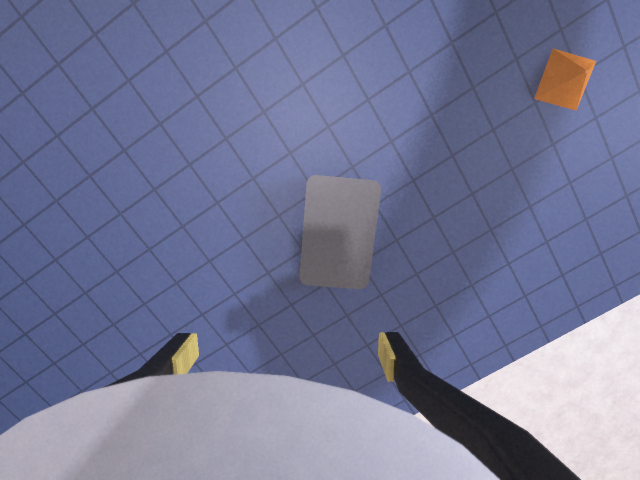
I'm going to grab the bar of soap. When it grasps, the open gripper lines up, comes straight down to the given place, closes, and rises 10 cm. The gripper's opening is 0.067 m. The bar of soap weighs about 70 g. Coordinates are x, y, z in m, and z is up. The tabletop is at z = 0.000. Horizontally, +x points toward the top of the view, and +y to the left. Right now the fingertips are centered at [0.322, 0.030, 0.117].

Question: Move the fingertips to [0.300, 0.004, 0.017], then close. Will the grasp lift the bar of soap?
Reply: No
